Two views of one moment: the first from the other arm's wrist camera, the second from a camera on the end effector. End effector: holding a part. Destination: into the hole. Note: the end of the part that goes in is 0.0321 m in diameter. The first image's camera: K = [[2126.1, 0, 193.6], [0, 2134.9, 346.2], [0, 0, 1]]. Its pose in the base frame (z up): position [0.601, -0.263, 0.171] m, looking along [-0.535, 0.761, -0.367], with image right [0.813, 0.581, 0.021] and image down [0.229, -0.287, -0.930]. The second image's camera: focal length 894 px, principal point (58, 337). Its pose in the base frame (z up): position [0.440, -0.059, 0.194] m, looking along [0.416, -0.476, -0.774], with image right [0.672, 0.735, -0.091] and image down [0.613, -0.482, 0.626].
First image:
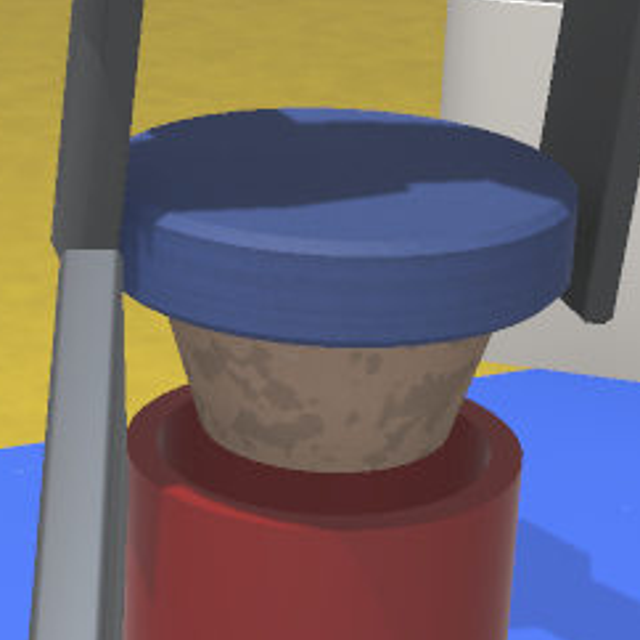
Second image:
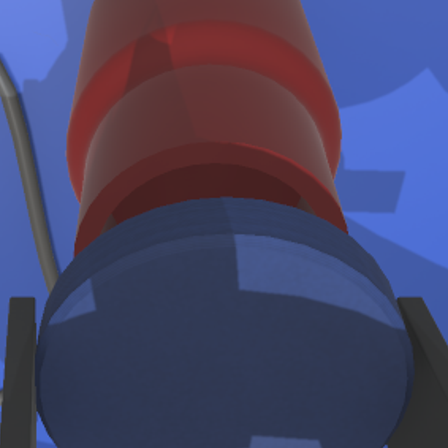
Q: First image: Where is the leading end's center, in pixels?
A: (324, 420)

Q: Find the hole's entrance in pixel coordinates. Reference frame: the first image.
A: (323, 441)

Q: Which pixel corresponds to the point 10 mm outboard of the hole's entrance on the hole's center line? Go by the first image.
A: (327, 346)

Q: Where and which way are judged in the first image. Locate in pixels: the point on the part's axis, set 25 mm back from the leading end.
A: (336, 173)

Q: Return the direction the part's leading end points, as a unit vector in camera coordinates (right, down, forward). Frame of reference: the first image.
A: [-0.02, 0.93, 0.36]

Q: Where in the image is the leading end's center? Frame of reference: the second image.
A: (209, 275)

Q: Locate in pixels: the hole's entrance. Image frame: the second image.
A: (208, 265)

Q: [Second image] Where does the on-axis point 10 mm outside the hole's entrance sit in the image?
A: (211, 307)

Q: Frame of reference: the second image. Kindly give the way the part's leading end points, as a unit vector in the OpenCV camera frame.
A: [0.09, -0.63, 0.78]

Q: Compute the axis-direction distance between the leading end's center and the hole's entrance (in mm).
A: 2.3 mm

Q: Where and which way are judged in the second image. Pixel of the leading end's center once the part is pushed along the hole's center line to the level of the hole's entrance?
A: (208, 266)

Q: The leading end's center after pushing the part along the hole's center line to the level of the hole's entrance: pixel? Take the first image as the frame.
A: (323, 442)

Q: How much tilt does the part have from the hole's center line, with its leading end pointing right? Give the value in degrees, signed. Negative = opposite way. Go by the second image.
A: -0.1

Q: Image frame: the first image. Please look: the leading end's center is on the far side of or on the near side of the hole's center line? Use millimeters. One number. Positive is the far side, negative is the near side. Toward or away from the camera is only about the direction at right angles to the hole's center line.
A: -0.1
